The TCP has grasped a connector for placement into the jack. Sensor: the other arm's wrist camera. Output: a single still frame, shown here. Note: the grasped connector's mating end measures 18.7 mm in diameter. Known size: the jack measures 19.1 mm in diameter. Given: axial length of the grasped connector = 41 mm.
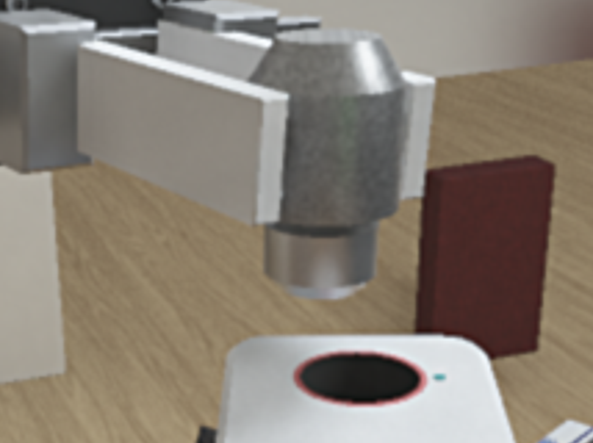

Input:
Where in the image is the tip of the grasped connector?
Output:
(318, 286)
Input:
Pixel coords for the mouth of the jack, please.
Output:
(360, 377)
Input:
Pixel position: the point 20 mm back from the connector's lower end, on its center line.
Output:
(323, 168)
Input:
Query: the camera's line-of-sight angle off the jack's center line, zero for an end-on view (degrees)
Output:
64
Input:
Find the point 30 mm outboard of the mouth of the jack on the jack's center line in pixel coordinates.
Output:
(365, 196)
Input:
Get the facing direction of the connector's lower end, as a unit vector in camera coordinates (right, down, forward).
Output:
[0.02, 0.93, 0.38]
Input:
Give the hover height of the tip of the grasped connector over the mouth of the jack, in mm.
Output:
10
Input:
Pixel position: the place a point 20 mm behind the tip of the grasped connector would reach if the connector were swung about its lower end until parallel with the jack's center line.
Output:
(320, 170)
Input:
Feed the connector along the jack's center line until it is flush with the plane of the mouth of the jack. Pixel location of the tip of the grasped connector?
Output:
(318, 341)
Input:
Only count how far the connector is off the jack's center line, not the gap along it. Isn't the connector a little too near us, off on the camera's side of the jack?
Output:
No
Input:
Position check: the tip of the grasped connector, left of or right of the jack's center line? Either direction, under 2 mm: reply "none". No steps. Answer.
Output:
left
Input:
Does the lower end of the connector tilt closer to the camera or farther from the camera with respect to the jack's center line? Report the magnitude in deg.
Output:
3 degrees closer
